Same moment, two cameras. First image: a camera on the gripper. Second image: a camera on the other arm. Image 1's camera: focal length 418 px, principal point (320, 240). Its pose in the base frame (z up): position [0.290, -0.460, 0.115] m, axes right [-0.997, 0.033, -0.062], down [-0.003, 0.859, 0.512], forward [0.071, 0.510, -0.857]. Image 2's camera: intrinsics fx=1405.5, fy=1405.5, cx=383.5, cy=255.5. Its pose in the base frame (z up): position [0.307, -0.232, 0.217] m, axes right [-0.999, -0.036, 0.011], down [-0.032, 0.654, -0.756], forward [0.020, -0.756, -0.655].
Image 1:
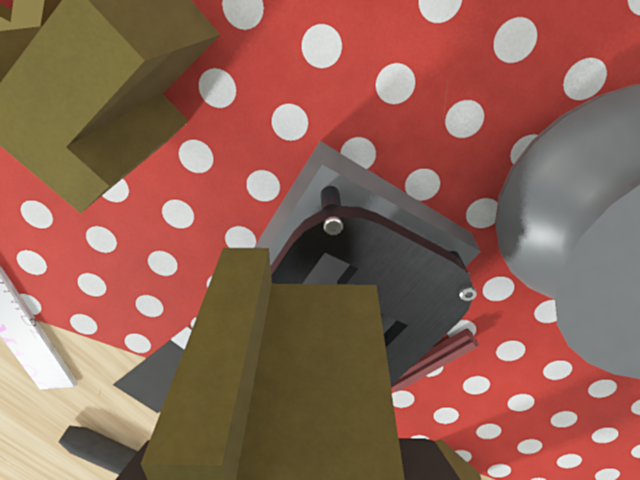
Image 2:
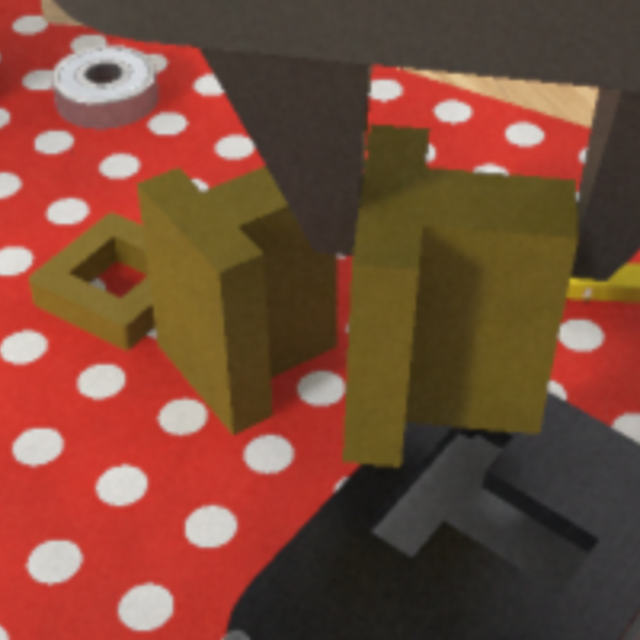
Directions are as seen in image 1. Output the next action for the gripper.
Tilt the gripped peg's rear end 2.7° right, pivoting on its leading end. Twist it 30.9° clockwise, as seen from its rear end. Shift the gripped peg 10.2 mm right and 15.8 mm farther from the camera. Then slide it straight in.
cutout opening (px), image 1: (345, 319)
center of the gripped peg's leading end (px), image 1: (302, 306)
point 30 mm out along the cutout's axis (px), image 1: (356, 421)
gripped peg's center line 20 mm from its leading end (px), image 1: (297, 379)
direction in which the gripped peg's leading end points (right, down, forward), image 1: [0.02, -0.55, 0.84]
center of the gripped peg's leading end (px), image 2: (445, 395)
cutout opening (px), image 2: (497, 514)
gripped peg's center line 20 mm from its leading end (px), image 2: (454, 314)
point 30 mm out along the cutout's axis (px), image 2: (526, 401)
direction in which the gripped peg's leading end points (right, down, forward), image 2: [-0.05, 0.72, 0.69]
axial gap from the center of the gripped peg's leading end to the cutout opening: 11.1 mm
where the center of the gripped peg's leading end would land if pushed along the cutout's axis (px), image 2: (437, 435)
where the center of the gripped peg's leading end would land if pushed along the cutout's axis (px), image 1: (303, 276)

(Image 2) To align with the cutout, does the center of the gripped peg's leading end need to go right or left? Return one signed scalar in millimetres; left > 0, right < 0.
-13.1

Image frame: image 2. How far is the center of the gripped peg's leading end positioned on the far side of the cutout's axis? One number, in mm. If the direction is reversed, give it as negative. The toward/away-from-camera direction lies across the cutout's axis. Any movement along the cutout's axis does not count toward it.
13.5

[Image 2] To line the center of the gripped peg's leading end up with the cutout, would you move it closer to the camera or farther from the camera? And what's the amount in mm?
13.5 mm closer
